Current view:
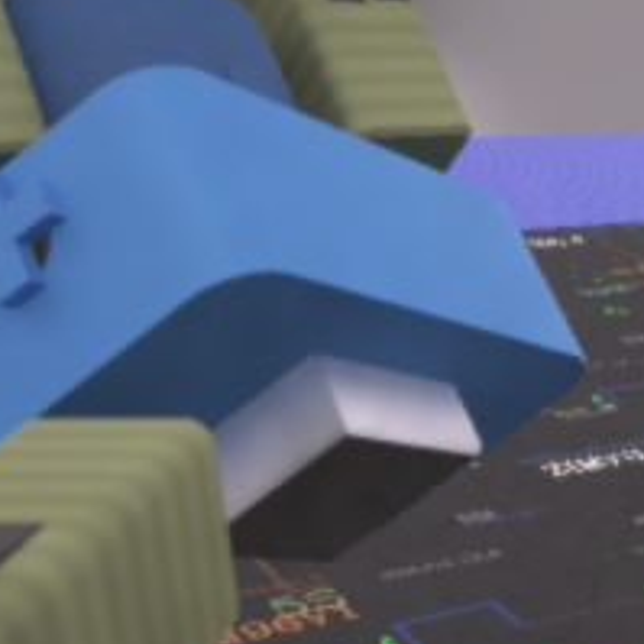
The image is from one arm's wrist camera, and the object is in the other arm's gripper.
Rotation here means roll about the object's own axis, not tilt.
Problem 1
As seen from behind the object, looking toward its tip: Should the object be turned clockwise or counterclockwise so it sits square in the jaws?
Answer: Clockwise
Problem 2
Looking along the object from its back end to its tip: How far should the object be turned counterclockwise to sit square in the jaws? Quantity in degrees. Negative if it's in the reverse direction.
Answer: -29
